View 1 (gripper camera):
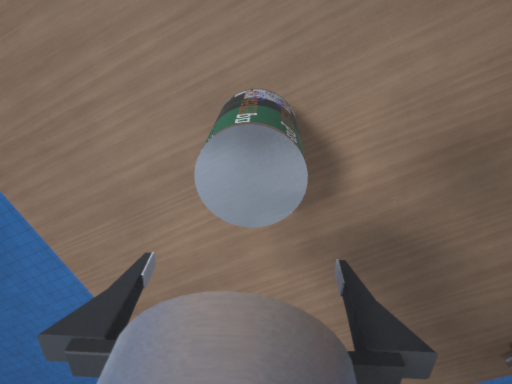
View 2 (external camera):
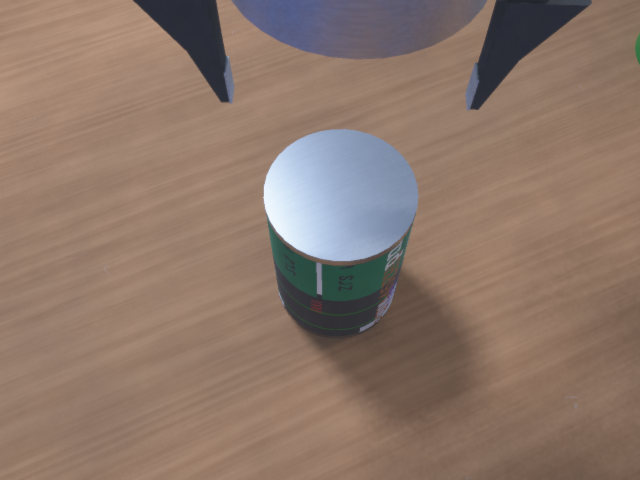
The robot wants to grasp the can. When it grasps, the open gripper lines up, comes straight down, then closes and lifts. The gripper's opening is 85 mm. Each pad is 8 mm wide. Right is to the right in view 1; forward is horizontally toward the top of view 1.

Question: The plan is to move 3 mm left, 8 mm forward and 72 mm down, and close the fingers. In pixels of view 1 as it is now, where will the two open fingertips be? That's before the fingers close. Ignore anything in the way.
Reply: [181, 178] and [313, 183]

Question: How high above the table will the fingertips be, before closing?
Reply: 114 mm

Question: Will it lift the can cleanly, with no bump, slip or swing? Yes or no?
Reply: No

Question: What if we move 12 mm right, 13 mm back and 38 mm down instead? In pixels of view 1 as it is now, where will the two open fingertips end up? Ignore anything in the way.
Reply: [198, 236] and [343, 242]

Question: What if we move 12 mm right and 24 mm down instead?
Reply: [190, 231] and [351, 237]

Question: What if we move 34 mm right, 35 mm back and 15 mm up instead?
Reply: [226, 336] and [404, 345]
